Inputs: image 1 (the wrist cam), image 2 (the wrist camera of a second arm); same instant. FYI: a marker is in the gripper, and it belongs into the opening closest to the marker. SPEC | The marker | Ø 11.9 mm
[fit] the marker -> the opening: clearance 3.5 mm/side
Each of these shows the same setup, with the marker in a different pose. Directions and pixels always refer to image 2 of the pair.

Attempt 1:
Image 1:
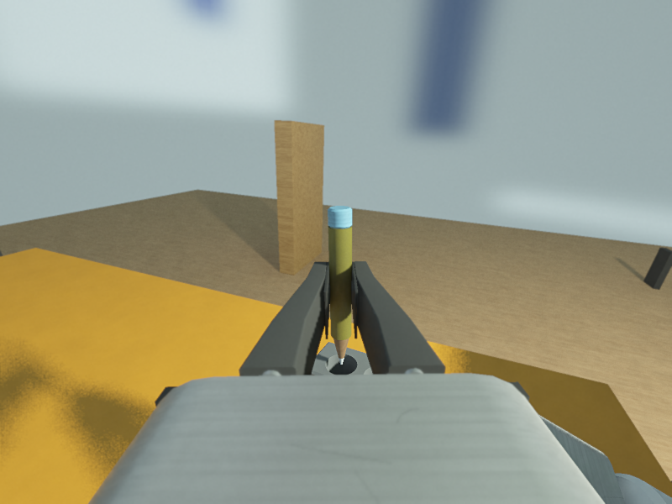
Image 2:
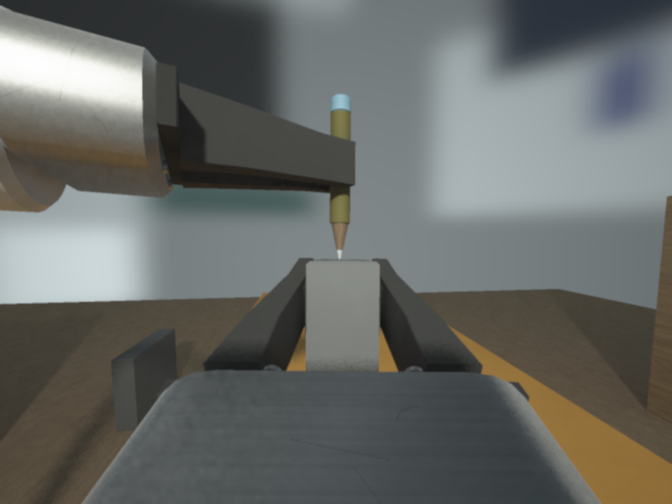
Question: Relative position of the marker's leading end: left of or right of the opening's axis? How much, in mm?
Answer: 0.0 mm
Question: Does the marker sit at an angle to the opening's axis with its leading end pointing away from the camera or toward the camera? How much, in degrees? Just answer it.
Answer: 0°
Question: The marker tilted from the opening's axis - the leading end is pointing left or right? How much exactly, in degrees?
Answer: 0°
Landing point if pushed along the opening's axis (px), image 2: (339, 259)
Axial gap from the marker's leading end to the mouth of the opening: 0.2 mm

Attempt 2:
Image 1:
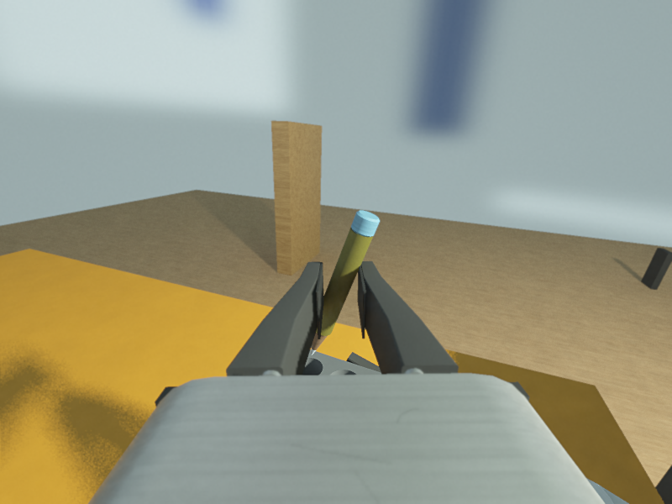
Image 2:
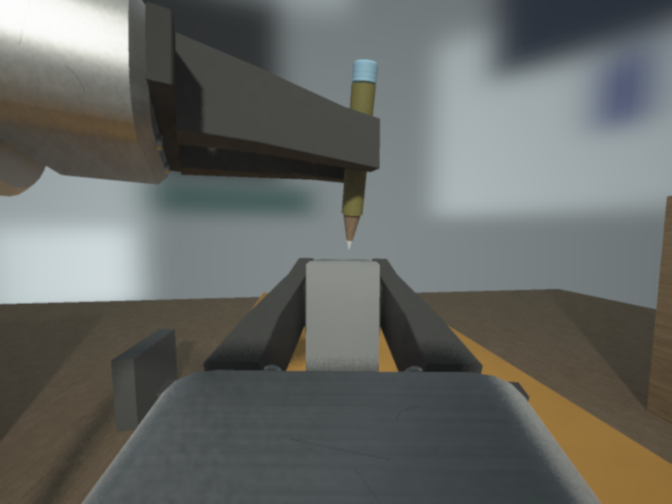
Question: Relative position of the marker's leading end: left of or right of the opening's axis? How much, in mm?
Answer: Right, 5.4 mm
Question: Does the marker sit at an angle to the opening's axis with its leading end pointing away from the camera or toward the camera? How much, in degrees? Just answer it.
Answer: Away, 20°
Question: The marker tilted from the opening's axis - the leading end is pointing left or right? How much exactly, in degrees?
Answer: Left, 4°
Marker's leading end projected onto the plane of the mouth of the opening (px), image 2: (348, 259)
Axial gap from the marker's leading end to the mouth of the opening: 6.2 mm

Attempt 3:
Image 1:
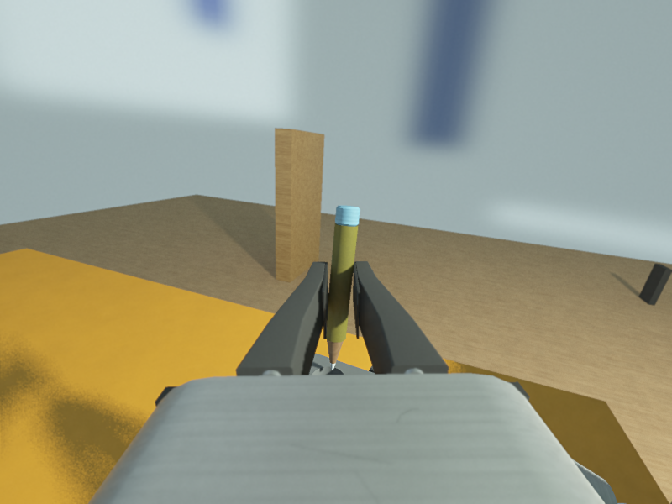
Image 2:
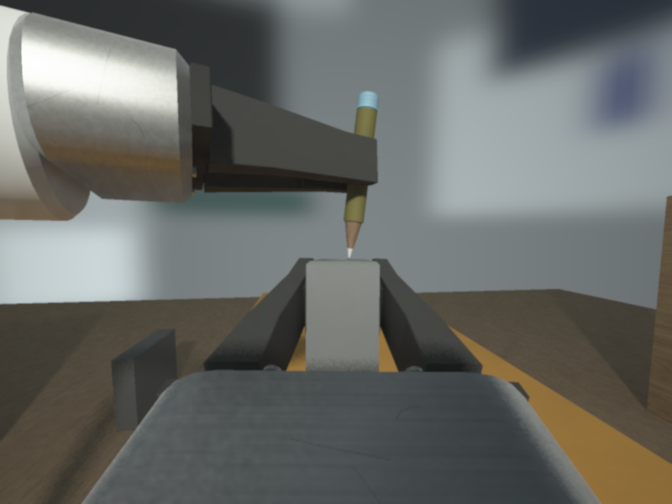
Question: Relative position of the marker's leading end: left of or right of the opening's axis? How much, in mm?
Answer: Right, 5.6 mm
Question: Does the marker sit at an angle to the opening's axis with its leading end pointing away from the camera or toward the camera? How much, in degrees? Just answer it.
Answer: Away, 2°
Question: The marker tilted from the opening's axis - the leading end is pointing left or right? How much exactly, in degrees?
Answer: Left, 6°
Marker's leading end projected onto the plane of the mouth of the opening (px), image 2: (349, 259)
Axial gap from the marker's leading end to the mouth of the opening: 1.2 mm

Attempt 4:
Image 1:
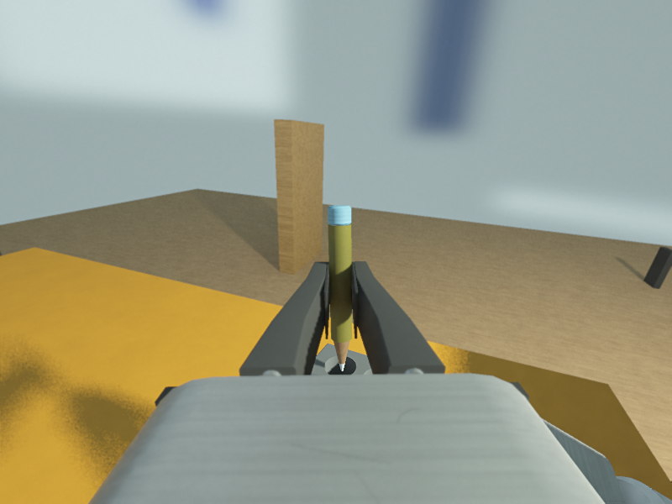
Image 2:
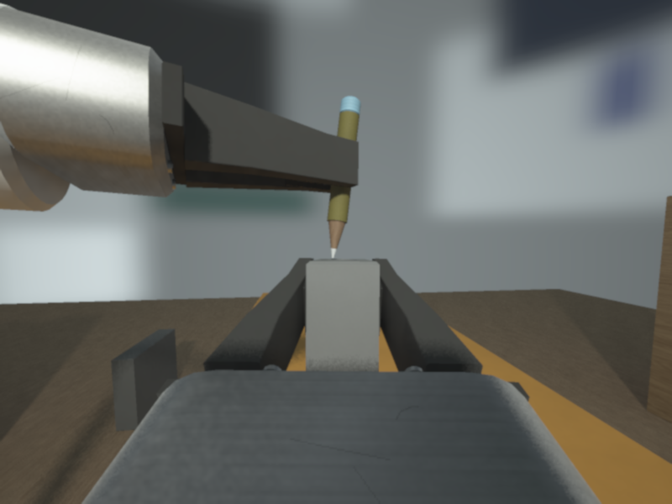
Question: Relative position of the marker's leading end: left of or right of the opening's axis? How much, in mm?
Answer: Left, 3.9 mm
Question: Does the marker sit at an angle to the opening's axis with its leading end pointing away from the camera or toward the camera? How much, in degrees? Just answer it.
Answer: Toward, 4°
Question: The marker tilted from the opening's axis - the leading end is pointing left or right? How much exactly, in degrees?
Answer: Left, 6°
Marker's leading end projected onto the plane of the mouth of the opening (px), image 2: (332, 259)
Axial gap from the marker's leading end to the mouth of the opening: 0.9 mm

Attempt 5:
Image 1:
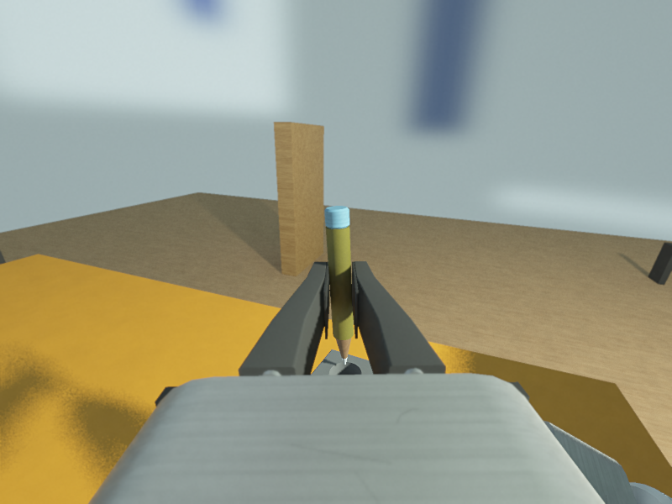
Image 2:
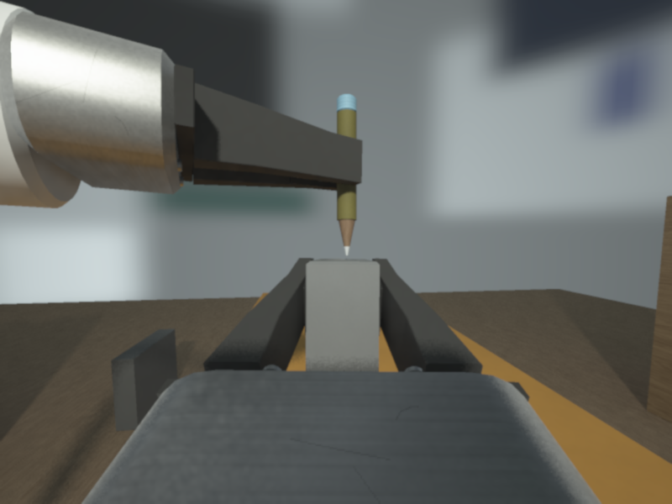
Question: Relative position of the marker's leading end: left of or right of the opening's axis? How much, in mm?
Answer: Right, 4.3 mm
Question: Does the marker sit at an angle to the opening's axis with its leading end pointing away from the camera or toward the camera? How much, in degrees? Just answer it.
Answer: Toward, 1°
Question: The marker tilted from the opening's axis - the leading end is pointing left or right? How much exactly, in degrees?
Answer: Right, 1°
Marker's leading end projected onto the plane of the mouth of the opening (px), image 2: (346, 259)
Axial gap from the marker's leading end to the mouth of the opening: 2.3 mm

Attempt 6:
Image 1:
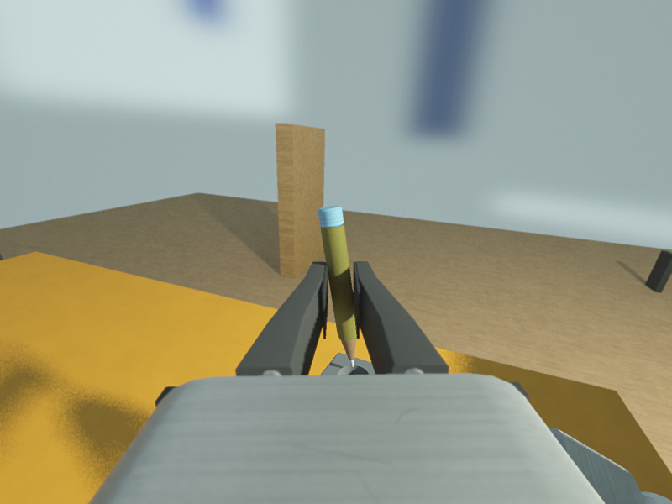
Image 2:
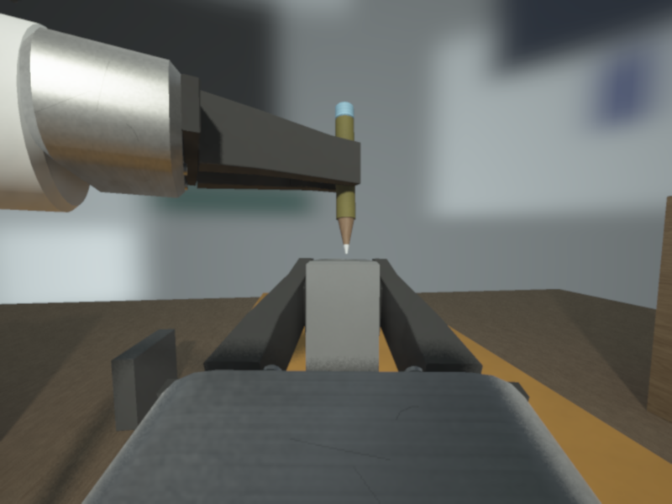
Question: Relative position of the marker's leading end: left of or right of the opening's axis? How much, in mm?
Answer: Right, 4.1 mm
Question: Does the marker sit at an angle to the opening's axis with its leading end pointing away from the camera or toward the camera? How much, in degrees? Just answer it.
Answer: Toward, 8°
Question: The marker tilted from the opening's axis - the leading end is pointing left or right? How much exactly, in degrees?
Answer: Right, 1°
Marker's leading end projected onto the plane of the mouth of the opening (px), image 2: (346, 259)
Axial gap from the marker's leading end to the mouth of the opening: 3.3 mm
